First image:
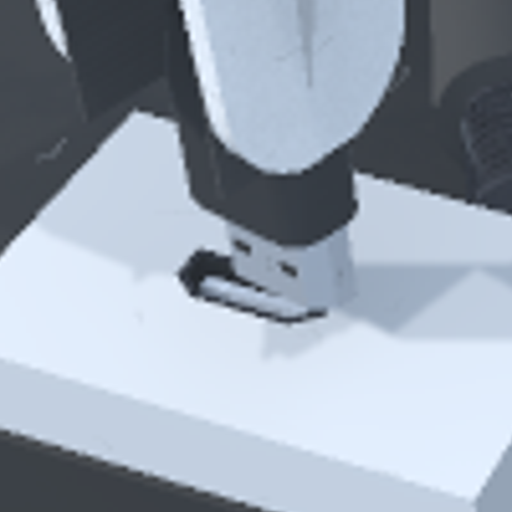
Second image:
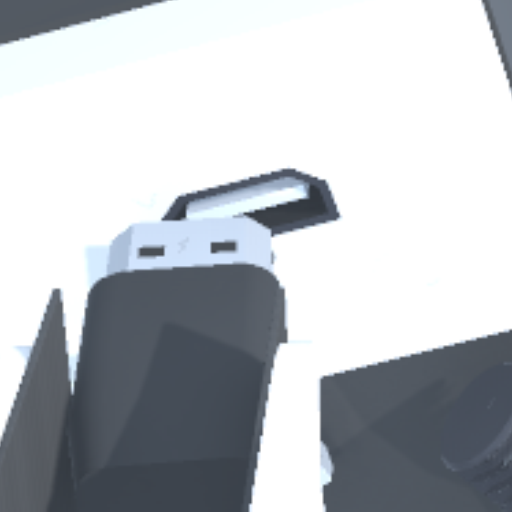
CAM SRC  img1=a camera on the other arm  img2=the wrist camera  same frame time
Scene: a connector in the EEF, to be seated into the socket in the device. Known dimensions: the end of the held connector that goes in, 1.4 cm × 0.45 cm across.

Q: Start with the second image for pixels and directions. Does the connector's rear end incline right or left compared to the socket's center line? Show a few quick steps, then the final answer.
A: Tip at [191, 237]
20 mm back along its center line: [179, 404]
If it were straight, that would be at [154, 393]
The difference has a component of 26.4 px right
At about 12.88 px/mm, that's 26.4 / 12.88 = 2.0 mm
Its rear end leans asin(2.0 / 20) = 6° that way, so its tip points left
Answer: Right

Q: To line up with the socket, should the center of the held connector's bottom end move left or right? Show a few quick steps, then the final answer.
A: Tip at [191, 237], socket at [245, 211]
Gap along the axis ≈ 3.0 mm
Pushed straight in, it lands at [196, 217]
Its miss has a component of 46.6 px left
Scale that way ≈ 11.11 px/mm
Offset = 46.6 / 11.11 = 4.2 mm
Answer: Right

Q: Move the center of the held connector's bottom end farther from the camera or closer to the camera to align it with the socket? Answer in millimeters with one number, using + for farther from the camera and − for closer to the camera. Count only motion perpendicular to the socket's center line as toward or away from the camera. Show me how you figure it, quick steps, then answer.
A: The second image: tip at [191, 237], socket at [245, 211]
The first image: tip at [288, 282], socket at [254, 289]
Let g be the gap along the axis, d the offset away from the second image's camera, and s the offset to the right in the second image
s ≈ -4.2 mm
In the second image it looks 3.0 mm out along the axis: 0.59 g + 0.81 d + 0.02 s = 3.0
In the first image it looks 3.3 mm across the axis (right is positive): 0.9 d - 0.43 s = 3.3
Solving: g = 2.9 mm, d = 1.7 mm
Answer: -1.7

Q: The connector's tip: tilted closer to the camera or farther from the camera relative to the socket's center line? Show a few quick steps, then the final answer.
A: Tip at [191, 237]
20 mm back along its center line: [179, 404]
If it were straight, that would be at [154, 393]
The difference has a component of 7.9 px farther from the camera
At about 10.18 px/mm, that's 7.9 / 10.18 = 0.8 mm
Its rear end leans asin(0.8 / 20) = 2° that way, so its tip points closer to the camera
Answer: Closer

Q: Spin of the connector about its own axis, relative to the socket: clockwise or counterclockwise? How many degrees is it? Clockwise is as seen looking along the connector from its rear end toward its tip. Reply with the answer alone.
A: Clockwise, 16°

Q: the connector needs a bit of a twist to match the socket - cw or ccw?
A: ccw

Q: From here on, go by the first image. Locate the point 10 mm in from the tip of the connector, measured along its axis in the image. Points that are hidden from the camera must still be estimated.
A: [273, 197]

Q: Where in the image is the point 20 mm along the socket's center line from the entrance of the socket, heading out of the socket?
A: [225, 129]

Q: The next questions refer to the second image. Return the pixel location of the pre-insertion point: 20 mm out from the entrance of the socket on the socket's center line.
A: [216, 359]

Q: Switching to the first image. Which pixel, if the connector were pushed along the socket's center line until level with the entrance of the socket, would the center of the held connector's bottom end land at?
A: [292, 305]
